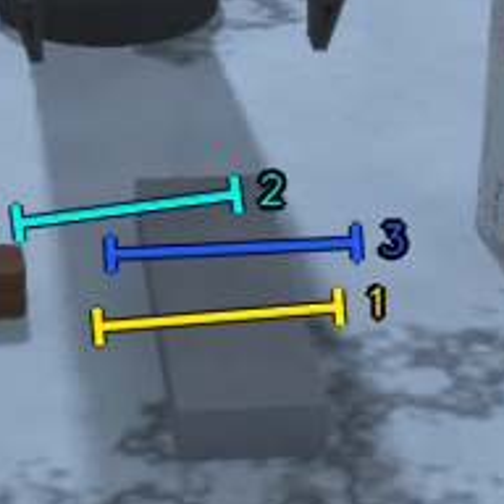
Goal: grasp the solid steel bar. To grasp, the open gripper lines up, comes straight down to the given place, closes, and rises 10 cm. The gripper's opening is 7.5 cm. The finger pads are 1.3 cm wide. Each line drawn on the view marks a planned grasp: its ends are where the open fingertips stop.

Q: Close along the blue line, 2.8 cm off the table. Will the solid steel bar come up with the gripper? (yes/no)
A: no
